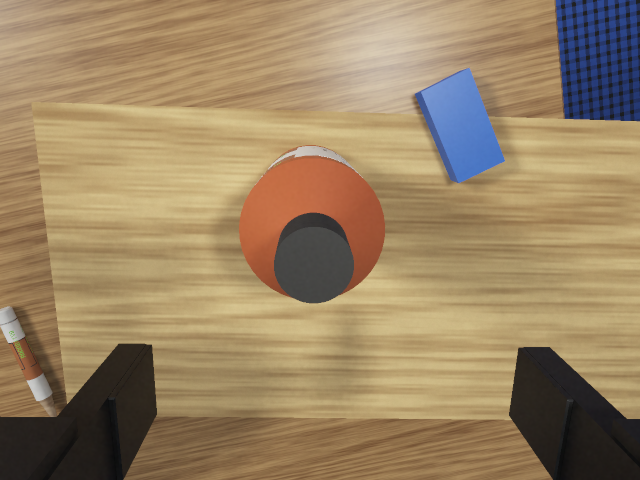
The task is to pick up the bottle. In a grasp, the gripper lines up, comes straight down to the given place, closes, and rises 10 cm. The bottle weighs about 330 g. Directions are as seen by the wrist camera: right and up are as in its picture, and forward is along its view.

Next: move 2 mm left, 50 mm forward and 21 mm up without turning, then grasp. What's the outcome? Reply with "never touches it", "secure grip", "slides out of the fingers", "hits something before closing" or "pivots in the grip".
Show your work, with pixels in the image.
Open fingertips: (194, 291) and (458, 294)
Their height above the table: 145 mm
Way in: clear.
The fingers overlap it by 24 mm from their tips.
They meet a corner or a slope.
That's too steep for friction to hold.
Answer: slides out of the fingers
